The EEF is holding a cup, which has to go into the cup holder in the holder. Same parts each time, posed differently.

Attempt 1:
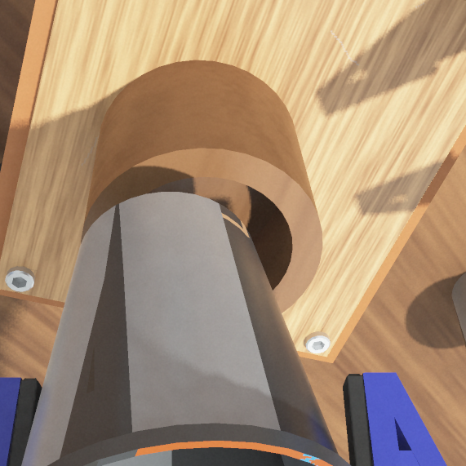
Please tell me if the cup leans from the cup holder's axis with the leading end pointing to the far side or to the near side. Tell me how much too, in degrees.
2 degrees to the near side

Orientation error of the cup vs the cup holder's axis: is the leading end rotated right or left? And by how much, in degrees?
3 degrees left

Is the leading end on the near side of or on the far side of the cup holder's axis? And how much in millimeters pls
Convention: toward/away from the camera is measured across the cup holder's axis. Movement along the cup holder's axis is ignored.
6.6 mm to the near side
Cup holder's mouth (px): [203, 252]

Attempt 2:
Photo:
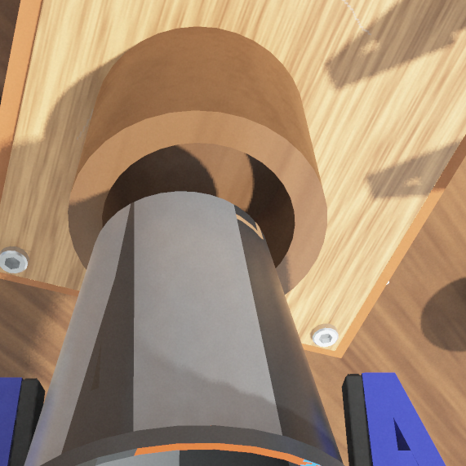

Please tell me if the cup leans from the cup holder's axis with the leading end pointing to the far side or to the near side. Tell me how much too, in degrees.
2 degrees to the near side

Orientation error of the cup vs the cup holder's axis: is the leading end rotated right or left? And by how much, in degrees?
2 degrees left

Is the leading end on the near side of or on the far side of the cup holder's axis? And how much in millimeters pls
2.5 mm to the far side
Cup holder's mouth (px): [199, 227]

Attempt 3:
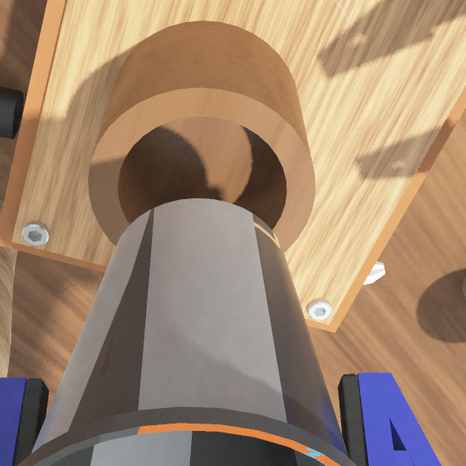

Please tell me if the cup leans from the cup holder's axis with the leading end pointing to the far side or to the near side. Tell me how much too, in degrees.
0 degrees

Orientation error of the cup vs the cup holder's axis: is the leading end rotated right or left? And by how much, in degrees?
0 degrees

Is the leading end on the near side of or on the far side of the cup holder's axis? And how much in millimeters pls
0.0 mm
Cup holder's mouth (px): [202, 193]
